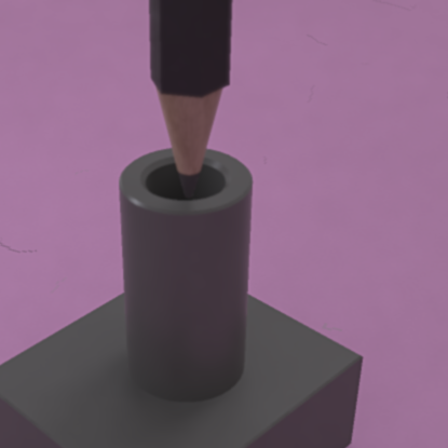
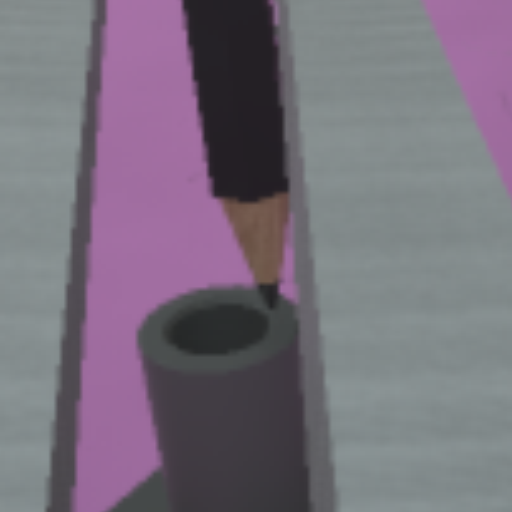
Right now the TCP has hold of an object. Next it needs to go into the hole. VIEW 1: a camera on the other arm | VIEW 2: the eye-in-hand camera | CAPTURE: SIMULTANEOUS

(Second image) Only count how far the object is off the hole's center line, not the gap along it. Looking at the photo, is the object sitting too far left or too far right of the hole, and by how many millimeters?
Too far right, 6.6 mm

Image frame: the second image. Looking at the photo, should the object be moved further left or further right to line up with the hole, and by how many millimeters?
Further left, 6.6 mm

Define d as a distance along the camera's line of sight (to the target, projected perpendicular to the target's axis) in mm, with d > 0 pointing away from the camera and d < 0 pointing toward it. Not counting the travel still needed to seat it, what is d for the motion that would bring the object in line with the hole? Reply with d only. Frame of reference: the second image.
-1.1

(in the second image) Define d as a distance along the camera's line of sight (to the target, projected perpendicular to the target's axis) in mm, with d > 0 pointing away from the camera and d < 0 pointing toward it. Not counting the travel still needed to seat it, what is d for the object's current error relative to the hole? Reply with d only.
1.1

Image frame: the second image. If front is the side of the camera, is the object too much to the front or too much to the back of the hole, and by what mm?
Too much to the back, 1.1 mm.
